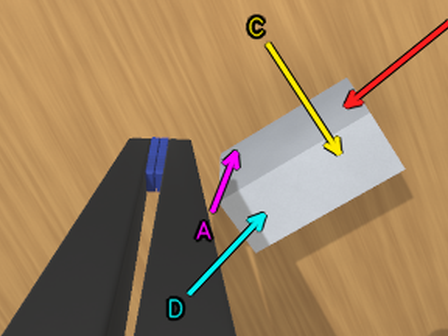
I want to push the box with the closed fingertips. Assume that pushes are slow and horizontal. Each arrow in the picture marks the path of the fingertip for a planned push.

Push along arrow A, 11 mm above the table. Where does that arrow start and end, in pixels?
From (212, 210) to (235, 153)

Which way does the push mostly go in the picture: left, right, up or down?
up

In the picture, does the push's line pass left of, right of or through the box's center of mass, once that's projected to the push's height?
Left of it

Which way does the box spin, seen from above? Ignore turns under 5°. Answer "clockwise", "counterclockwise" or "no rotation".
clockwise
